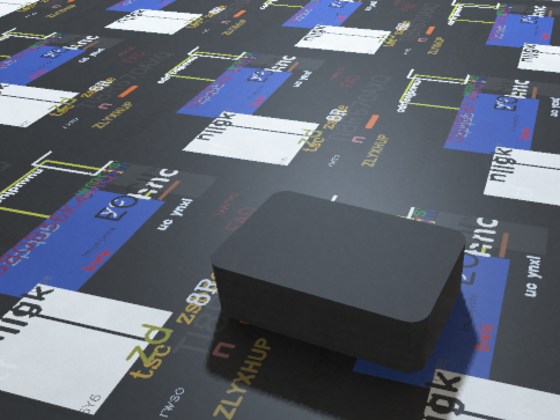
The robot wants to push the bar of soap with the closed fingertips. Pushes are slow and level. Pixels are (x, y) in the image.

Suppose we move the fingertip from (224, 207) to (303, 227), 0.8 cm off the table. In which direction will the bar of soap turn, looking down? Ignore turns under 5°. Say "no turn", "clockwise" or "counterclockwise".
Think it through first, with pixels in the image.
In the image, it goes mostly right.
The center of mass is at (341, 272). Projected to the push's height, it's at (342, 279).
The push's line passes above the center of mass.
Pushing right, above the center of mass, turns it clockwise.
Answer: clockwise
